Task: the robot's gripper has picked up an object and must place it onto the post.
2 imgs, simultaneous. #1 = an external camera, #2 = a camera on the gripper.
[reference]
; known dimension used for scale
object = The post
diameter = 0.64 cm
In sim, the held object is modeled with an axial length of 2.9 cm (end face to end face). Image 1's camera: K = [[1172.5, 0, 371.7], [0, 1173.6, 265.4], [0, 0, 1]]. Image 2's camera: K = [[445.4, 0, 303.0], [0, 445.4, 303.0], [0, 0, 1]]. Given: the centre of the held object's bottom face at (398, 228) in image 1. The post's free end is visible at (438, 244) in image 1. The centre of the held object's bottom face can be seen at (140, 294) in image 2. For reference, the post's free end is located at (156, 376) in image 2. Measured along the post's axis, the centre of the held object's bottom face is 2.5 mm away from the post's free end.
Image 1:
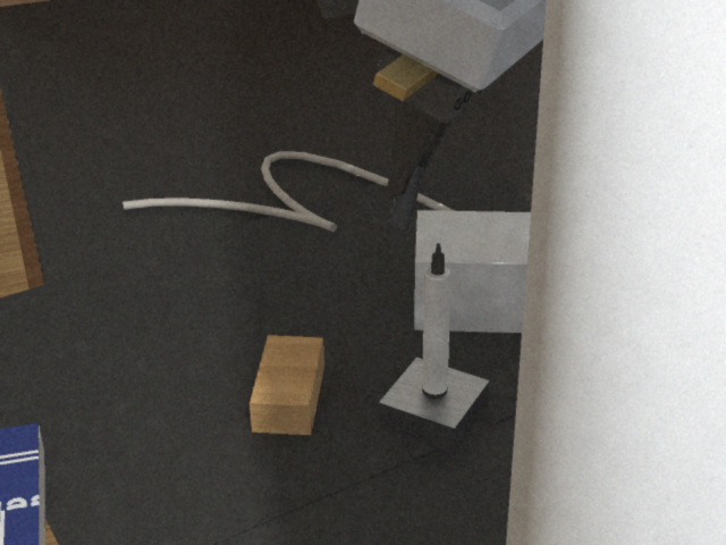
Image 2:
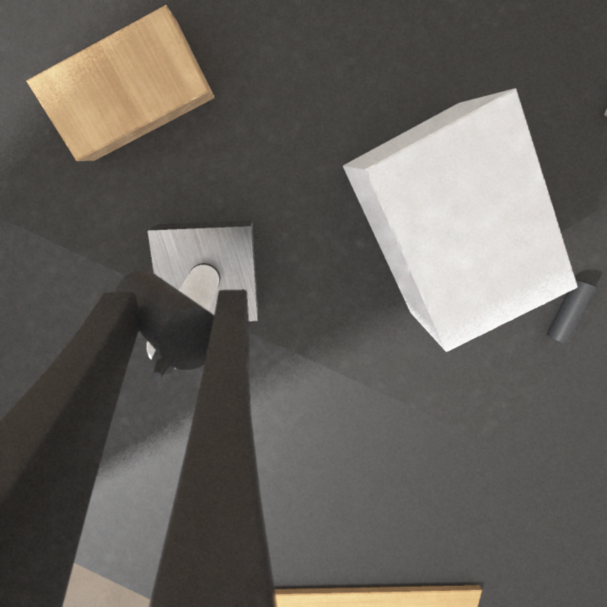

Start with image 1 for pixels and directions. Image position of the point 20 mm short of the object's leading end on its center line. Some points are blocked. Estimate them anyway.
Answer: (408, 185)
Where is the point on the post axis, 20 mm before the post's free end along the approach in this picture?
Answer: (439, 205)
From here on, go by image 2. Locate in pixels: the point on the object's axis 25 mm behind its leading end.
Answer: (182, 330)
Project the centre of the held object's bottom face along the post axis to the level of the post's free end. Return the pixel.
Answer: (143, 290)
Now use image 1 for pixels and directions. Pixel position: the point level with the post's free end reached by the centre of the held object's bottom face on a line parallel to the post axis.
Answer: (398, 233)
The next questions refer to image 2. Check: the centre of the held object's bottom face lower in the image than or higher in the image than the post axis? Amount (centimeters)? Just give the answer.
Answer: higher, 2.02 cm
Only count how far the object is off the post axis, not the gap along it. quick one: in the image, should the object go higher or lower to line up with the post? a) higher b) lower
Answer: b
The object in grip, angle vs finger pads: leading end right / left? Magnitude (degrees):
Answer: left, 29°
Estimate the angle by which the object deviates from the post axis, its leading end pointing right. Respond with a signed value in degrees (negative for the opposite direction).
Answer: -29
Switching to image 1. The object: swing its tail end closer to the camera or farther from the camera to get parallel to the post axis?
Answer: closer
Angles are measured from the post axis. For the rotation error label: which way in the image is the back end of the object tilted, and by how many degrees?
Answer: Right, 13°
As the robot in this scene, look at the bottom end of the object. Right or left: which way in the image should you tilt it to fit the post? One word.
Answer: right
